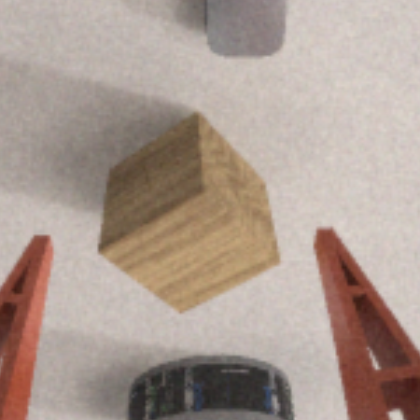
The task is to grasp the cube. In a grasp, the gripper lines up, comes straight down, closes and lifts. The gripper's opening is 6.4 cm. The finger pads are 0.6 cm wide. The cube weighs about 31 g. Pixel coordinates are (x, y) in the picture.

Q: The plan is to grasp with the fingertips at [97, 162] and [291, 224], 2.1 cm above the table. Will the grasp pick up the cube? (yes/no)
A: yes
